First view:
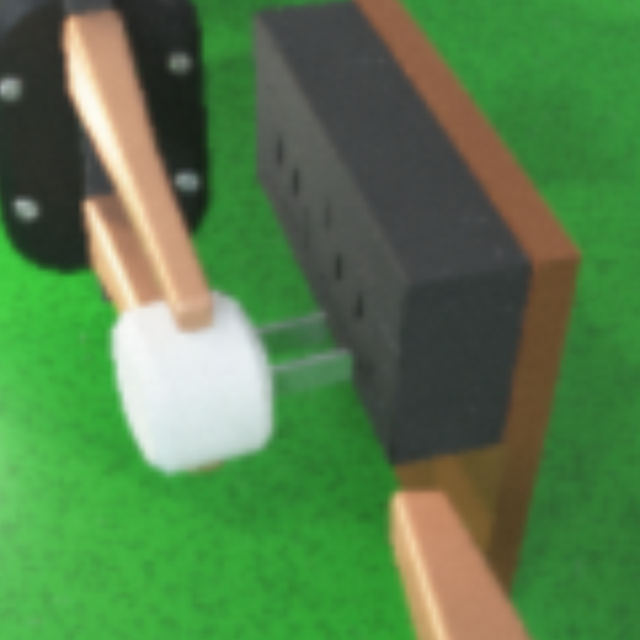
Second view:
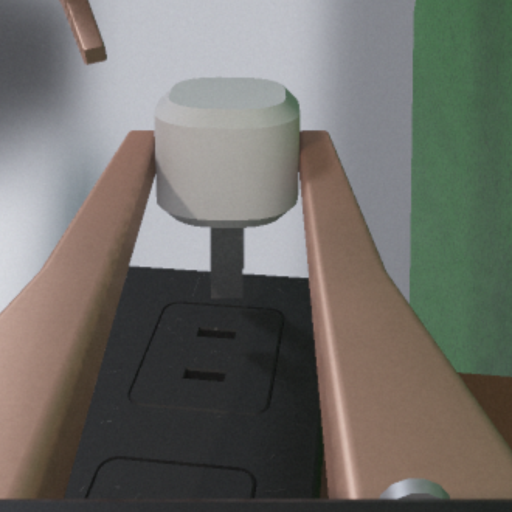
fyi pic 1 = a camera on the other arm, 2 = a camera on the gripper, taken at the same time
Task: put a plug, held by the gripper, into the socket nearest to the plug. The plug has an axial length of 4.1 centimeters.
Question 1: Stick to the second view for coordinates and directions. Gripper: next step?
Swing the plug's tail end 5° closer to the camera, pivoting on its tip. Turn it 7° clockwise, as seen from its tail end. Move the plug 4 mm left and 14 mm closer to the camera. Then guide it straight in.
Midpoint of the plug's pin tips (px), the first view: (338, 345)
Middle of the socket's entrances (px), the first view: (348, 289)
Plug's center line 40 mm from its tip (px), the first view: (137, 395)
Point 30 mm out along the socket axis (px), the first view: (202, 315)
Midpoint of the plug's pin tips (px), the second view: (228, 283)
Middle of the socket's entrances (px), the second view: (211, 352)
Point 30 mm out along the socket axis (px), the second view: (208, 214)
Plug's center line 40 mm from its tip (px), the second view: (228, 96)
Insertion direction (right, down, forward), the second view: [0.00, 0.94, 0.34]
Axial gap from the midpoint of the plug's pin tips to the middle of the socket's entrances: 7 mm
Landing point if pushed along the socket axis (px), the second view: (228, 310)
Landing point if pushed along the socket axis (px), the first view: (371, 339)
